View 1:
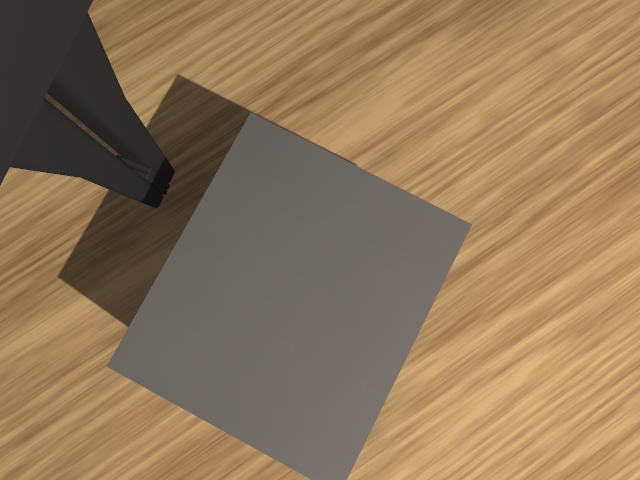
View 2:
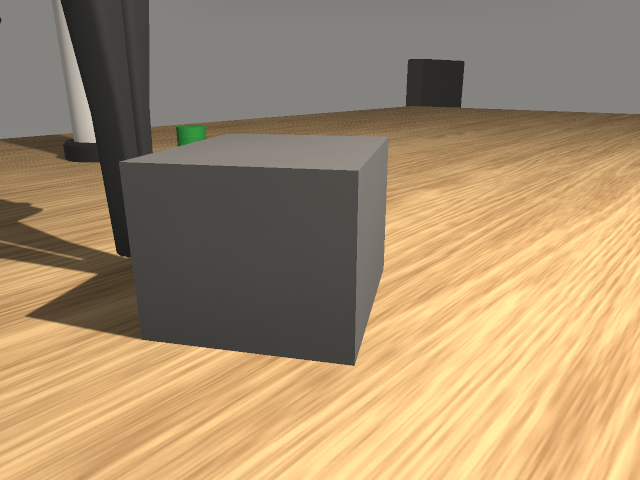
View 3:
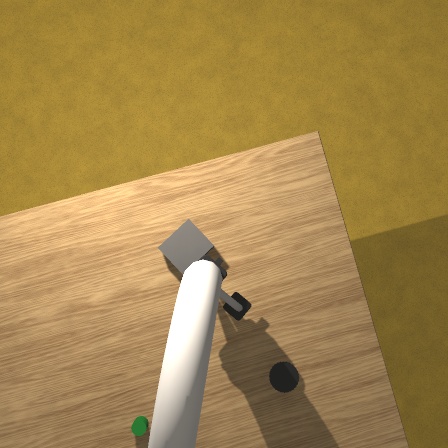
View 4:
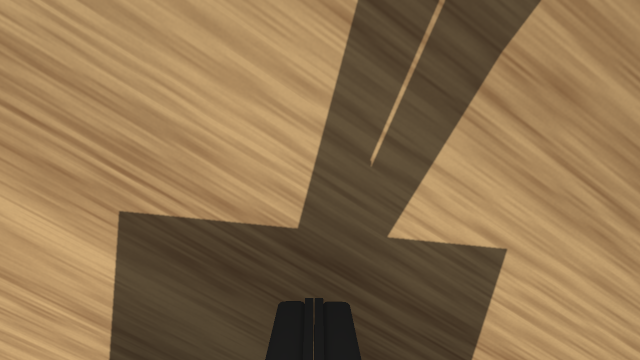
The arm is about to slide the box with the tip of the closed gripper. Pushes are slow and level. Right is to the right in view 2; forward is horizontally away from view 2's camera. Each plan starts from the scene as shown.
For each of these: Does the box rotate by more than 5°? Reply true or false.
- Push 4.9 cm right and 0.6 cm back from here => true
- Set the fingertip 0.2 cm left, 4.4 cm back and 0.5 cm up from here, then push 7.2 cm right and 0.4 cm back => true
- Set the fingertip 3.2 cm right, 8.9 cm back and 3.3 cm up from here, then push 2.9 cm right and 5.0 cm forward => false
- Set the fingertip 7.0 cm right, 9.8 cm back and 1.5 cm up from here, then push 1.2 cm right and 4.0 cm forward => true
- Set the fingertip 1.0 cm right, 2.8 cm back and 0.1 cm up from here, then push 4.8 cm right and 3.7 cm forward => true
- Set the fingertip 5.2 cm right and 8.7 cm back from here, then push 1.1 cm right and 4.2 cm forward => false
